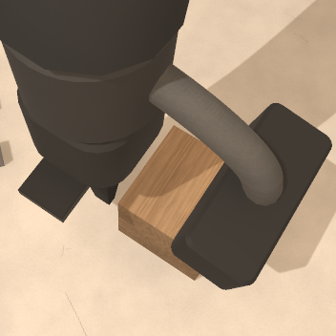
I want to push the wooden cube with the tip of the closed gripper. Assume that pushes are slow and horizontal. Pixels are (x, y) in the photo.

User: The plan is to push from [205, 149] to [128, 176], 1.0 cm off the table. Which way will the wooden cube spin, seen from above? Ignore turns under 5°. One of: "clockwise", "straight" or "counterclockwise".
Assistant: counterclockwise
